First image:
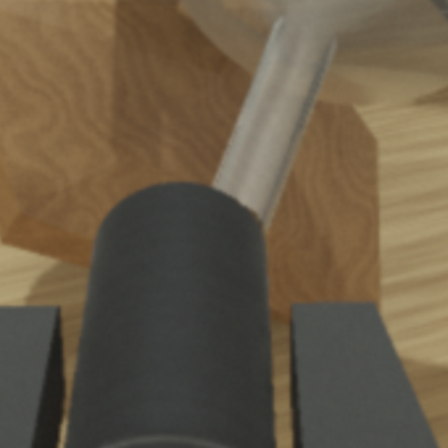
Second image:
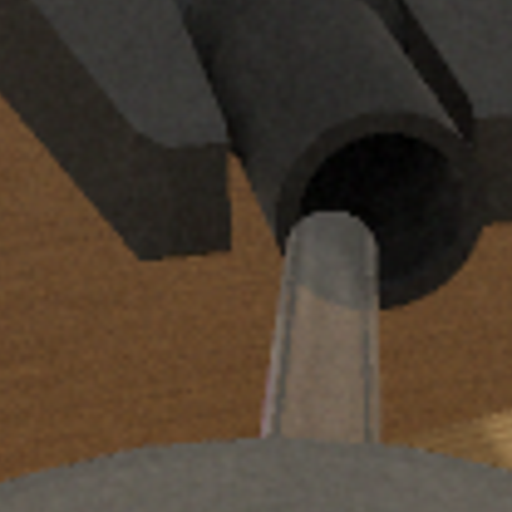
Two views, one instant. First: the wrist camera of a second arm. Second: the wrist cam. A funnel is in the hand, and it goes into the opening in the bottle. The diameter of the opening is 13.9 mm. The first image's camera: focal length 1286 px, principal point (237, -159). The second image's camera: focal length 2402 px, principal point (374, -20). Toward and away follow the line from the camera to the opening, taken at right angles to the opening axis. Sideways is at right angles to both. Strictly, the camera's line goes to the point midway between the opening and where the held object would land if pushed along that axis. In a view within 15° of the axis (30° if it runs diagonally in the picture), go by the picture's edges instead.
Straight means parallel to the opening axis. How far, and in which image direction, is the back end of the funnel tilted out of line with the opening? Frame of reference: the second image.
13° to the left

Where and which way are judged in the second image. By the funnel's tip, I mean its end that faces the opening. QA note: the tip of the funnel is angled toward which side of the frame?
Right

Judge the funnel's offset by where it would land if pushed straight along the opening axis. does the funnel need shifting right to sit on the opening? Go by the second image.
yes

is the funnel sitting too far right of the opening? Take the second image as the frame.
no
